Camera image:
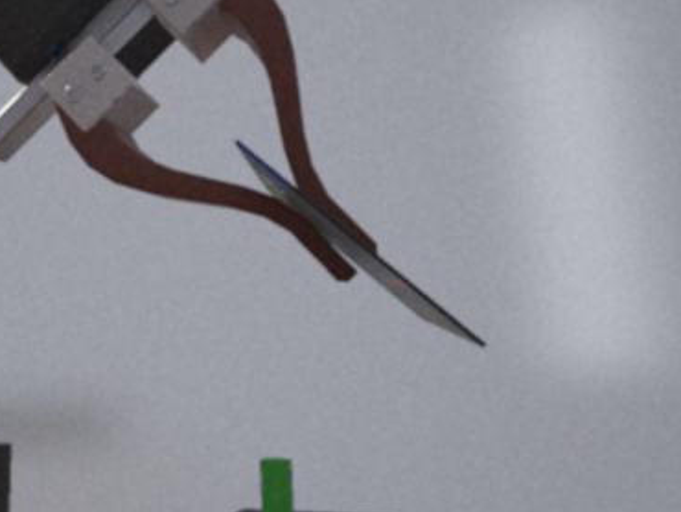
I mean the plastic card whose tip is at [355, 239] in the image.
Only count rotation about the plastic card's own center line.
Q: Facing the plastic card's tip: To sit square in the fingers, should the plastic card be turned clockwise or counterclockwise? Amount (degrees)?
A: 6° clockwise
